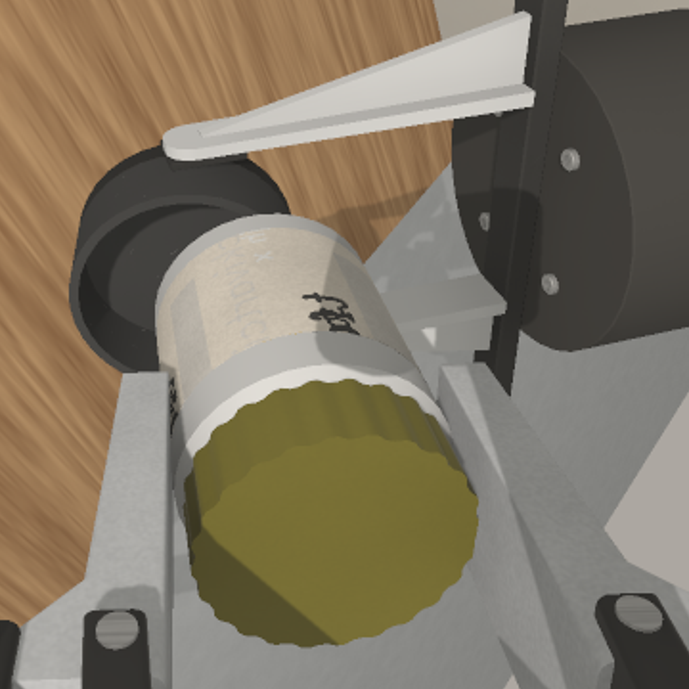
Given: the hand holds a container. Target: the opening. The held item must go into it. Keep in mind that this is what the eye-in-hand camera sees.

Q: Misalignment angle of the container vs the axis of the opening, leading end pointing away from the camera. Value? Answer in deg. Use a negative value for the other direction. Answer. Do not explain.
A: +2
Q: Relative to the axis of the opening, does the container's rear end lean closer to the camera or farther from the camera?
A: closer
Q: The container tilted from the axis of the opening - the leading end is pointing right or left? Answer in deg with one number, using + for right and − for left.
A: -5
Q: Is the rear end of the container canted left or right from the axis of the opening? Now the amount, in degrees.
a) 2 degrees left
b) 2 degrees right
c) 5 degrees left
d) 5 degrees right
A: d
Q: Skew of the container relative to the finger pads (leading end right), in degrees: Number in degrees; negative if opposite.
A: -5
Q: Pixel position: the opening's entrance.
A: (188, 297)
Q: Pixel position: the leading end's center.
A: (261, 304)
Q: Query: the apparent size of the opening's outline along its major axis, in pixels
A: 218
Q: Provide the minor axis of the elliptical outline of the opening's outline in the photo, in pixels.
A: 176
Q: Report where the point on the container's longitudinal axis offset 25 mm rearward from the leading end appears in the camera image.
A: (285, 379)
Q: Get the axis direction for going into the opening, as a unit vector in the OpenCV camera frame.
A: [-0.02, -0.49, 0.87]
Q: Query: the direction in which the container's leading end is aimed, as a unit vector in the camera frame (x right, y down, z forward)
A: [-0.10, -0.44, 0.89]
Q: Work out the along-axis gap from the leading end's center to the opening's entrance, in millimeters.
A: 2.9
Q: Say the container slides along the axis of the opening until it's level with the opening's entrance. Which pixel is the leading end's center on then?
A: (260, 296)
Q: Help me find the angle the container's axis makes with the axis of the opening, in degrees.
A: 5
